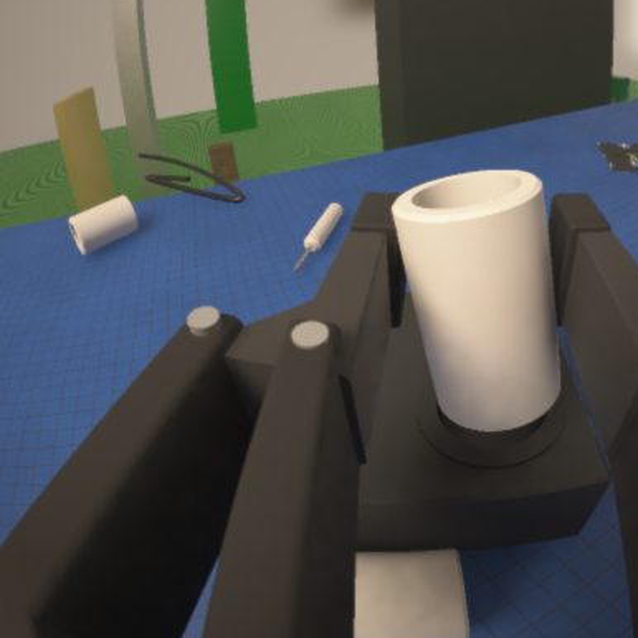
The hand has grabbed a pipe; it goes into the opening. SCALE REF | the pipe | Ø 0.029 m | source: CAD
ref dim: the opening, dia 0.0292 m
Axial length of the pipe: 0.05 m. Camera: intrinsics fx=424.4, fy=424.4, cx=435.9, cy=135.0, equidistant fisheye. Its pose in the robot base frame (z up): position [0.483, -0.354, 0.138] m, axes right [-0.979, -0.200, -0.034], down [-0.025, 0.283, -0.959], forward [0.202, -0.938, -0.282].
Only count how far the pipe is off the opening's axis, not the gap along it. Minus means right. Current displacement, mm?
-1 mm
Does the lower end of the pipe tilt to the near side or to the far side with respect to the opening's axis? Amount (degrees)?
7° to the near side
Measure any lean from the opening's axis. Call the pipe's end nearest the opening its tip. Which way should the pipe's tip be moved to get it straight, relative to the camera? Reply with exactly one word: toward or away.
away
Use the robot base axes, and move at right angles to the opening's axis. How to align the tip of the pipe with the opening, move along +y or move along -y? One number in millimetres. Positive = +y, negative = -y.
-5
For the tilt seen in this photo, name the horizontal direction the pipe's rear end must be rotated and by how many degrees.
Right, 10°
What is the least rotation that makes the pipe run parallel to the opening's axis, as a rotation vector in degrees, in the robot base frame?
[-7, -10, 0]
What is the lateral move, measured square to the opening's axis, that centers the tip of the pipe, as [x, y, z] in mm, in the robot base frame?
[1.4, -5.0, 0.0]
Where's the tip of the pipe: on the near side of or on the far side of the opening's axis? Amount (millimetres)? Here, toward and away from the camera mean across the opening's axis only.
5 mm to the near side
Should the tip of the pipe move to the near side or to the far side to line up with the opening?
Far side
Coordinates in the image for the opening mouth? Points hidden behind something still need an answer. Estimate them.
(492, 403)
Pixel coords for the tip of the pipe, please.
(498, 387)
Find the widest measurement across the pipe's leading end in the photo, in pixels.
124
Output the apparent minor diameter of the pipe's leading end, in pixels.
78
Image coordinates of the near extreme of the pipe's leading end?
(493, 431)
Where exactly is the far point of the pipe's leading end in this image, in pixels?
(502, 350)
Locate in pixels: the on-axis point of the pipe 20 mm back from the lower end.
(488, 320)
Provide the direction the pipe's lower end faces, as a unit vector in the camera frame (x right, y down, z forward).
[0.18, 0.98, 0.13]
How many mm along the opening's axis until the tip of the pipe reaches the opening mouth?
13 mm
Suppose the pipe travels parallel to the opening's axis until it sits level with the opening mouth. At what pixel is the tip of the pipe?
(495, 418)
